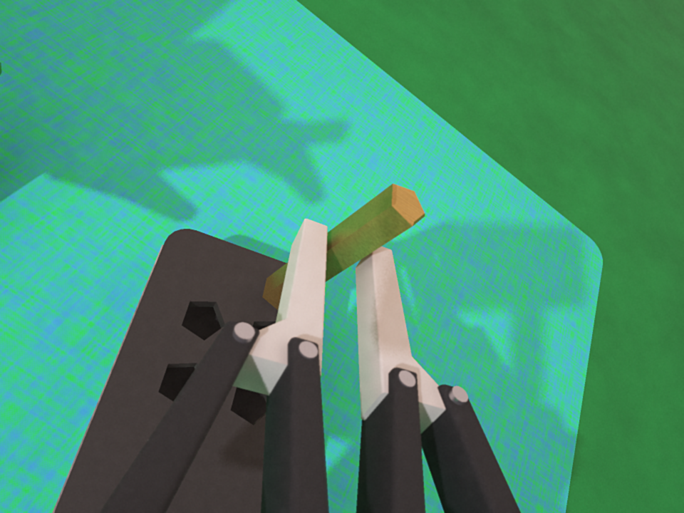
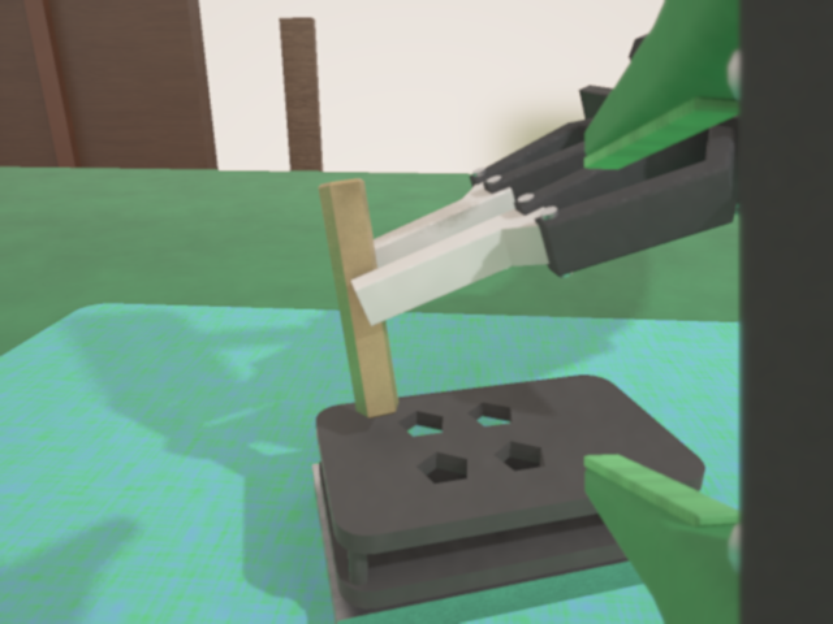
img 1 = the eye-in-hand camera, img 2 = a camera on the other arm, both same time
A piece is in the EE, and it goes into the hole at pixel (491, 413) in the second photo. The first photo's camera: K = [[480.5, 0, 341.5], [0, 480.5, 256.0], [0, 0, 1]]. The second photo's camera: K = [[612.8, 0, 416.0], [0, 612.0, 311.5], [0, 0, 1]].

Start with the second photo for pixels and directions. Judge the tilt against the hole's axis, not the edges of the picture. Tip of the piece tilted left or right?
Right

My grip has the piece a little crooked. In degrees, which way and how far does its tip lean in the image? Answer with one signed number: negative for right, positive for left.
-9°

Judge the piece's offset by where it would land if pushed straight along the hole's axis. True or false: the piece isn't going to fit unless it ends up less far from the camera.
False

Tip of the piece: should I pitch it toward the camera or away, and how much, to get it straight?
Away, 10°

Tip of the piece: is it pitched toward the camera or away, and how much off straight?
Toward, 10°

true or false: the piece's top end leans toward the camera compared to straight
false

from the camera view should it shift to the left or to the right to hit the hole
to the right

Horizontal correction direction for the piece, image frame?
right

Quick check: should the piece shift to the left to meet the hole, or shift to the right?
It should shift to the right.
